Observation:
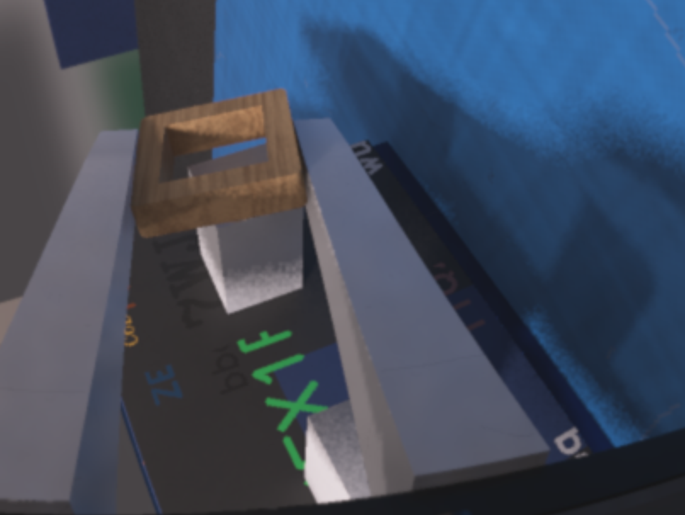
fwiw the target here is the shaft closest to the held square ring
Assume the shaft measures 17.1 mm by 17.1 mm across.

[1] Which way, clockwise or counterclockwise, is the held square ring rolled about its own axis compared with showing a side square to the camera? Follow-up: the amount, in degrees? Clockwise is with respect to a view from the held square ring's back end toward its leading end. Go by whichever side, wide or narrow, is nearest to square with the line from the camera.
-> Clockwise, 8.2°

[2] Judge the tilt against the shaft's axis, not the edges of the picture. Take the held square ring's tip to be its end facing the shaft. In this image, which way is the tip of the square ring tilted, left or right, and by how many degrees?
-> Right, 8.8 degrees

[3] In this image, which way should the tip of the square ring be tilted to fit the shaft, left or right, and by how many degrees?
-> Left, 8.8 degrees

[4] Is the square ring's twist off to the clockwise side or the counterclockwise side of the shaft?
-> clockwise

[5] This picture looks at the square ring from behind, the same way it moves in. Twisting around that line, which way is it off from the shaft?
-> Clockwise.

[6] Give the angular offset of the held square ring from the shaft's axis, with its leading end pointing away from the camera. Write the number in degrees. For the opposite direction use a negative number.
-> -12.1

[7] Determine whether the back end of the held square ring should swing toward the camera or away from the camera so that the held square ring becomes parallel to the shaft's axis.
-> Toward

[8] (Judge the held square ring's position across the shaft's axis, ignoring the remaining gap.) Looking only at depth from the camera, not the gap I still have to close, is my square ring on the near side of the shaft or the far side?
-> It's on the near side.

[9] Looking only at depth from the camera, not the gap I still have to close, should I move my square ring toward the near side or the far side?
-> Toward the far side.
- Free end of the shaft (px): (243, 183)
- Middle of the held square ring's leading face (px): (222, 174)
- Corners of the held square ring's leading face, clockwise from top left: (151, 147), (291, 118), (309, 207), (140, 240)
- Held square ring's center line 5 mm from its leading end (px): (215, 152)
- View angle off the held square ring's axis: 56.0°
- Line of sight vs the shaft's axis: 42.4°
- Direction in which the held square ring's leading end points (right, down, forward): [0.19, 0.85, 0.49]
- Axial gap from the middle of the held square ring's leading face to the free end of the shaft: 5 mm
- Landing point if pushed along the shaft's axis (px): (224, 193)
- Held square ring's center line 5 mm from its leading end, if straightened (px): (220, 155)
